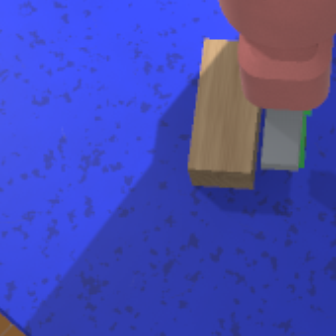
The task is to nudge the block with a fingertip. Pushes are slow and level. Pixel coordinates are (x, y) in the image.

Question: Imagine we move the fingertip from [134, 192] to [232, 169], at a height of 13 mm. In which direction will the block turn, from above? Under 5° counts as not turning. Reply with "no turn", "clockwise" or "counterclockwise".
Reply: counterclockwise

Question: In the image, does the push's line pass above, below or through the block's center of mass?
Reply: Below it

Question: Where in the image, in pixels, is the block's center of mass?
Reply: [228, 113]

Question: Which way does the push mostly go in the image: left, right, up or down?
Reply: right
